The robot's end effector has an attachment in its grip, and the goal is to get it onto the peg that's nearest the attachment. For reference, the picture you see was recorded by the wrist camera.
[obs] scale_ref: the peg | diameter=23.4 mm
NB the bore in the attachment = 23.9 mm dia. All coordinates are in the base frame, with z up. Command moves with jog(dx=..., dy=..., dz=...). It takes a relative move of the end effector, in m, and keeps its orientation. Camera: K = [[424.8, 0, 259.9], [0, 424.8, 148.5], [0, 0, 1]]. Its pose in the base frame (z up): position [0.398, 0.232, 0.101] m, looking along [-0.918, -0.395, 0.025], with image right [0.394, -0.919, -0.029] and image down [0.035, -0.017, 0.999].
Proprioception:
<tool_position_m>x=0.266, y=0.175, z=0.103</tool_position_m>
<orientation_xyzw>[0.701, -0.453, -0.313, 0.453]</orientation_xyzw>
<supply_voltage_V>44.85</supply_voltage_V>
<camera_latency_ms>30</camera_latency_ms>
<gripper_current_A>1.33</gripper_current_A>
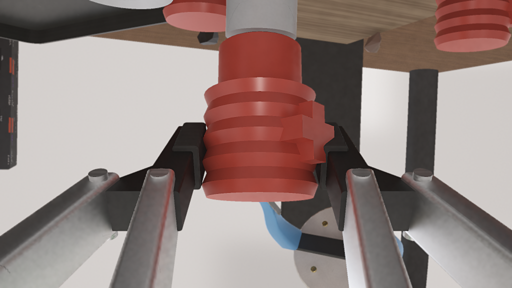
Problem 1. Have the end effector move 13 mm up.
jog(dx=0.000, dy=0.000, dz=0.013)
